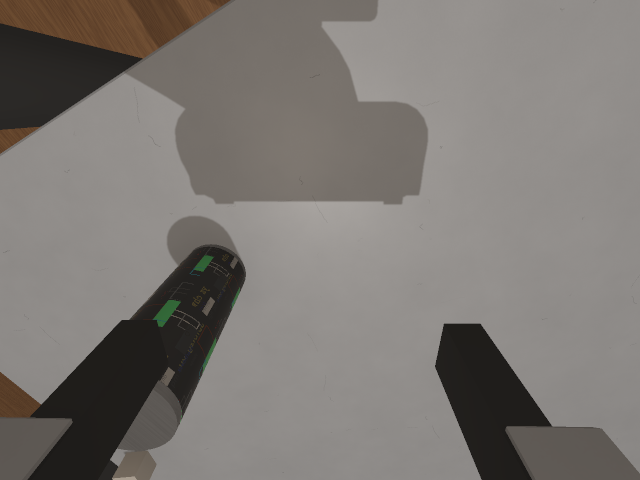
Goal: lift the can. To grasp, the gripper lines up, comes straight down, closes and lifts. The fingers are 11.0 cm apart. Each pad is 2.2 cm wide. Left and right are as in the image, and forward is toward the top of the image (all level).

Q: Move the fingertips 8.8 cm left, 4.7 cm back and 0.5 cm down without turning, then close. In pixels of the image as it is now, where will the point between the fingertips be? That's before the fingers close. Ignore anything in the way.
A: [123, 407]

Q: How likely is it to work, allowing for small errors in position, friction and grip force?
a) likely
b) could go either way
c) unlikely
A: a

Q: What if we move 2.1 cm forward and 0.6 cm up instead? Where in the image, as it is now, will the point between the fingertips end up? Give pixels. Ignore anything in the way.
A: [297, 307]

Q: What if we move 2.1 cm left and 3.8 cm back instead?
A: [255, 405]

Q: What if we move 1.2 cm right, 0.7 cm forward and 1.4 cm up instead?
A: [330, 355]

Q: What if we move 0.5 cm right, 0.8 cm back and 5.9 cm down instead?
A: [316, 280]

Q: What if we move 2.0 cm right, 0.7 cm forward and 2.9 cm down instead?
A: [345, 287]

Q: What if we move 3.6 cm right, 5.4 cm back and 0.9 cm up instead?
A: [382, 450]

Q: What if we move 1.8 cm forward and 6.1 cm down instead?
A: [307, 239]
